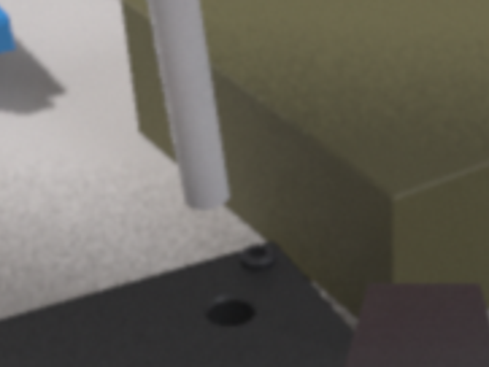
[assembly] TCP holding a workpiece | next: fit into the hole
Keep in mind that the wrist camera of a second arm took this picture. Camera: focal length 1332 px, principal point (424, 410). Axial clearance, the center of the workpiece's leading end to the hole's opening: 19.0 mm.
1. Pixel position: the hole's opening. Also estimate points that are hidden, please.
(231, 310)
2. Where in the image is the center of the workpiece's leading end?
(206, 197)
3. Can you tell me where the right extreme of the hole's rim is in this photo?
(254, 308)
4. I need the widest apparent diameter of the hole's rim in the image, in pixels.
48 px
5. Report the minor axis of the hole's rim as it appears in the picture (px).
27 px
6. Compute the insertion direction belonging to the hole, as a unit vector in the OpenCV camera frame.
[-0.01, 0.76, 0.64]
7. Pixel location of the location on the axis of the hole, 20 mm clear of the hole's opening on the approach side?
(220, 200)
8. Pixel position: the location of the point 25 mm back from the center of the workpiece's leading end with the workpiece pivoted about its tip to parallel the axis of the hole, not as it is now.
(190, 40)
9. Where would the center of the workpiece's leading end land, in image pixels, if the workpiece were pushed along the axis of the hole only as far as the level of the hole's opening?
(217, 300)
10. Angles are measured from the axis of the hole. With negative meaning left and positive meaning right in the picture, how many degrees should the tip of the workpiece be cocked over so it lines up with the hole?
-3°
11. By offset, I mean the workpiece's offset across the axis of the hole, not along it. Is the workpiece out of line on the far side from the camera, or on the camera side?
On the far side from the camera, 3.0 mm.
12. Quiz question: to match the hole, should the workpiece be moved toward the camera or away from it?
Toward it
